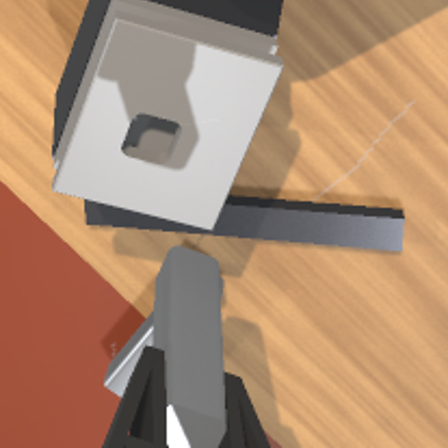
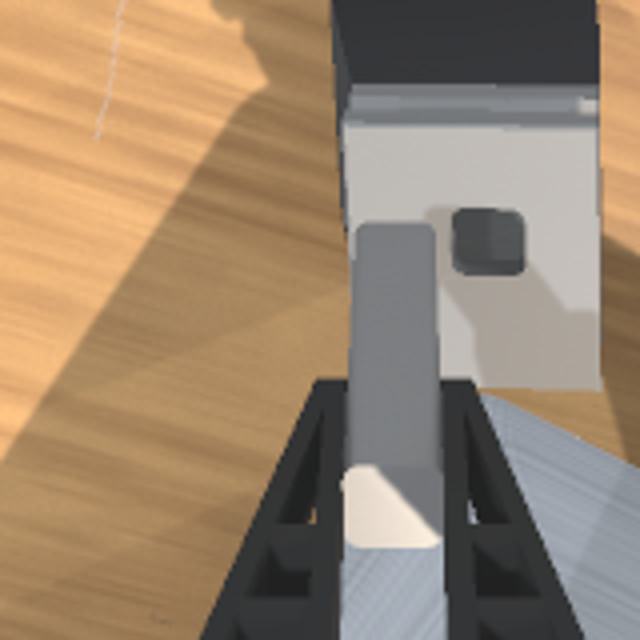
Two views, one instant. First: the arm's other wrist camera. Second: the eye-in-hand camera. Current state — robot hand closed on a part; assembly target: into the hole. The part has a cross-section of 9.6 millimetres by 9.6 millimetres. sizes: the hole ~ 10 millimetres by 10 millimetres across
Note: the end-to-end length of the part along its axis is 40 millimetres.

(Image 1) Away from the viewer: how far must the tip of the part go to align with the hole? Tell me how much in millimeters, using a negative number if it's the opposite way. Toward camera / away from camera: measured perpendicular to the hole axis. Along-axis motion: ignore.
-14.3
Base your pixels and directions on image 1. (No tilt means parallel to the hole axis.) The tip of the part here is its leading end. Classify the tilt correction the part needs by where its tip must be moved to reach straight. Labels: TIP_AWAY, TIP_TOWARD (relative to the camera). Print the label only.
TIP_TOWARD
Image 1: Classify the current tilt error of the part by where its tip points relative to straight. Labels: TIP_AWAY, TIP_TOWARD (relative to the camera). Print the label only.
TIP_AWAY
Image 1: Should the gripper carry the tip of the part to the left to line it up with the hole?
yes
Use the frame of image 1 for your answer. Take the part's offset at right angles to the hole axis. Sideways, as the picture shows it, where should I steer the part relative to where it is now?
Further left
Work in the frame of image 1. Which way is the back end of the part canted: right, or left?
It's canted left.
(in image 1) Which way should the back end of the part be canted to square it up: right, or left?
It should be canted right.
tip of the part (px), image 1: x=187, y=273
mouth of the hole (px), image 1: x=151, y=139
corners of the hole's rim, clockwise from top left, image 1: x=135, y=111, x=184, y=124, x=167, y=166, x=118, y=154
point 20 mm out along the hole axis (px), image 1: x=157, y=201
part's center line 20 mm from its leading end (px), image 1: x=186, y=345
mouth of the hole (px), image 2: x=488, y=242
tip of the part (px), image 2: x=394, y=257
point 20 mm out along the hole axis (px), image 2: x=478, y=330
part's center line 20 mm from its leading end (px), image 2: x=394, y=367
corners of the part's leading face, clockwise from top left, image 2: x=353, y=222, x=435, y=222, x=435, y=292, x=354, y=292
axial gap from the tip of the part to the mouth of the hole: 22.6 mm
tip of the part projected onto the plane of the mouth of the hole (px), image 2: x=413, y=164
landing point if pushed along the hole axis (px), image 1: x=178, y=198
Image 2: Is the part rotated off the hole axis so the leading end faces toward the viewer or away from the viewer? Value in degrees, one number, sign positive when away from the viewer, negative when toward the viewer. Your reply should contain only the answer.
-2.1
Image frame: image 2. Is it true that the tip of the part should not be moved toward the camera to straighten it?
Yes
